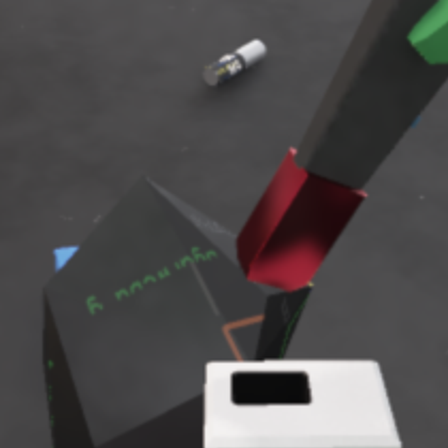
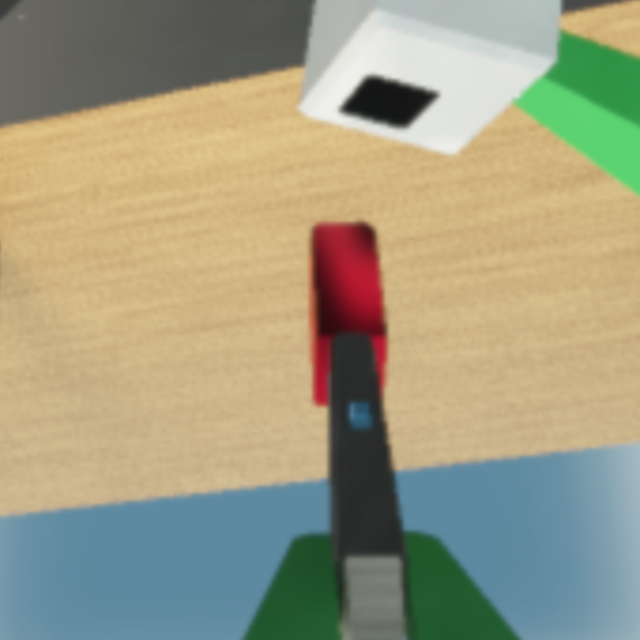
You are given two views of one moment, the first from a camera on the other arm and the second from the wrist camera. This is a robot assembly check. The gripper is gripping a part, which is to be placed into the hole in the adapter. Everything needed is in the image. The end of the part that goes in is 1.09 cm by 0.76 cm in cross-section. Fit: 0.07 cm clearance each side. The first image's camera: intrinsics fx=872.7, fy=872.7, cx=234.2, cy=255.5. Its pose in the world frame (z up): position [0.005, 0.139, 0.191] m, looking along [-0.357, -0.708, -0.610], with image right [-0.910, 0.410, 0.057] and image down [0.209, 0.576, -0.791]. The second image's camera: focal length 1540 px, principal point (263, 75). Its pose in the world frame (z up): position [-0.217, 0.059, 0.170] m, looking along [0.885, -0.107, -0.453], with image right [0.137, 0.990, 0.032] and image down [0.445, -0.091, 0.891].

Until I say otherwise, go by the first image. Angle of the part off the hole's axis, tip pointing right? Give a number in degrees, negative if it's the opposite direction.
-28

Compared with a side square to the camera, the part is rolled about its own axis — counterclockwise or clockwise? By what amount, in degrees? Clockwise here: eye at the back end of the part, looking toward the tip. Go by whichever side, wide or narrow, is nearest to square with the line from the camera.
35° counterclockwise

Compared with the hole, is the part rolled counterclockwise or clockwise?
counterclockwise

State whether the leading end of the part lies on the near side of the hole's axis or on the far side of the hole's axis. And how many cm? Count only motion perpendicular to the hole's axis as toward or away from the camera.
0.28 cm to the far side

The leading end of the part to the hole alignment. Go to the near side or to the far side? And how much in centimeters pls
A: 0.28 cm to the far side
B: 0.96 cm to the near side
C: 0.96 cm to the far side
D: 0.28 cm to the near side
D
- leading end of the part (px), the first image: (263, 274)
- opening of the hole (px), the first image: (270, 387)
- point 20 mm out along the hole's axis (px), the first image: (273, 279)
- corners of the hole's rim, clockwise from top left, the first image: (232, 371), (305, 371), (310, 403), (233, 404)
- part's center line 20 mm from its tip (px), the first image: (330, 169)
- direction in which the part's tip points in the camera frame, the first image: [-0.47, 0.77, 0.42]
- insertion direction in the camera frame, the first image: [0.00, 0.89, 0.46]
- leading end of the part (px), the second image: (340, 247)
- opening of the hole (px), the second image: (387, 102)
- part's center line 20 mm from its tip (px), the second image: (350, 376)
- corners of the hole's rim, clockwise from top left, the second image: (369, 73), (439, 92), (404, 130), (337, 112)
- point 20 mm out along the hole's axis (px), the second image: (366, 255)
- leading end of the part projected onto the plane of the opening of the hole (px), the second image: (361, 100)
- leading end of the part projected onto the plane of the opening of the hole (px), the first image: (261, 377)

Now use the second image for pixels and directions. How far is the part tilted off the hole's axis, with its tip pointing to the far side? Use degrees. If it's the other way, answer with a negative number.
27

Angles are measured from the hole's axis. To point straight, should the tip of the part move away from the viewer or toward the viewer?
toward
